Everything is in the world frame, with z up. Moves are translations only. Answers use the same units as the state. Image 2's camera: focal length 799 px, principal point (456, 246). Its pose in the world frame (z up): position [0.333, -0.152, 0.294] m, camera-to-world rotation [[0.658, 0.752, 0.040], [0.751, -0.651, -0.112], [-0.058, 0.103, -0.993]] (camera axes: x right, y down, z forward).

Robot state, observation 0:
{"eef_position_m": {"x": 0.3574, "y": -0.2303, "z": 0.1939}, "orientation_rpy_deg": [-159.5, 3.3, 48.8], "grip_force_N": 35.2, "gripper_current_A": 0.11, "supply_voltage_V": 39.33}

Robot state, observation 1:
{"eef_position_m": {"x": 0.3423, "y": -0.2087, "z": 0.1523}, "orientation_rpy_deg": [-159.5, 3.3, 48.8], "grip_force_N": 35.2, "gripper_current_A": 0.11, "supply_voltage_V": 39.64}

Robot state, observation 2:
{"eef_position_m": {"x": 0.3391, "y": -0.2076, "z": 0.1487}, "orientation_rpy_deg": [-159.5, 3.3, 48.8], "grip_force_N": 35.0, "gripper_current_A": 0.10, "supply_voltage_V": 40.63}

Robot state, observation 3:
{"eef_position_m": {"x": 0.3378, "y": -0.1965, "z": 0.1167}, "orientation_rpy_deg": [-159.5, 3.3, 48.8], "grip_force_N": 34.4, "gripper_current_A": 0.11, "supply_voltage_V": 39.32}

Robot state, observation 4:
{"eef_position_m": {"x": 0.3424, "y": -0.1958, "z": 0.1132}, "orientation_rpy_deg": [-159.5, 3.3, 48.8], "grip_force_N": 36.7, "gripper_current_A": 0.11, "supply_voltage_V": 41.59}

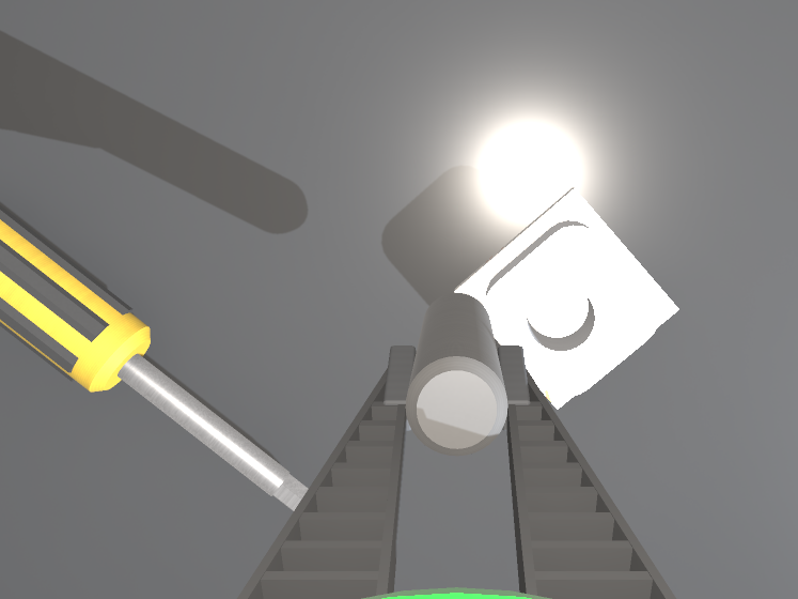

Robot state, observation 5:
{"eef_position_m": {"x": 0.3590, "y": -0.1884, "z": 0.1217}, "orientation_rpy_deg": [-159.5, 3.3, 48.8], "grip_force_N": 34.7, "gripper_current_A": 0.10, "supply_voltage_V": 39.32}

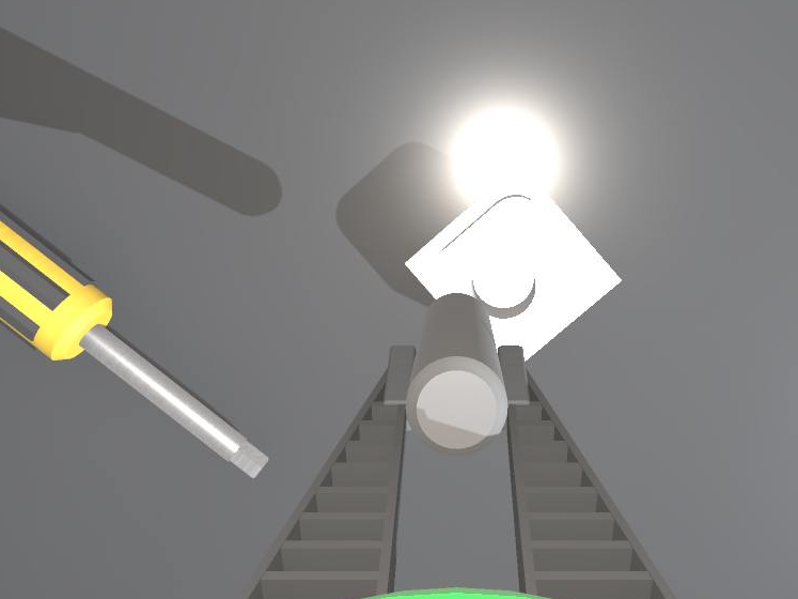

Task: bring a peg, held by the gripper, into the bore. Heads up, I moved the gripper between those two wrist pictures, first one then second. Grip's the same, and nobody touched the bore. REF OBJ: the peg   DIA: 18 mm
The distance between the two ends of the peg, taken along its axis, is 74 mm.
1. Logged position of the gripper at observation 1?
{"x": 0.3423, "y": -0.2087, "z": 0.1523}
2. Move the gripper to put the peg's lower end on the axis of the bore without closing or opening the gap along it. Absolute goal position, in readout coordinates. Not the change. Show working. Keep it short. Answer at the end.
Now at {"x": 0.3590, "y": -0.1884, "z": 0.1217}
Move by {"x": 0.0034, "y": 0.0133, "z": 0.0000}
x: 0.3590 + 0.0034 = 0.3624
y: -0.1884 + 0.0133 = -0.1751
z: 0.1217 + 0.0000 = 0.1217
Answer: {"x": 0.3624, "y": -0.1751, "z": 0.1217}
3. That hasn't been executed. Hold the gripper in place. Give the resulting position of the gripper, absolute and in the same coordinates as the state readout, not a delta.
{"x": 0.3590, "y": -0.1884, "z": 0.1217}
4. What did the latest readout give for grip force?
34.7 N
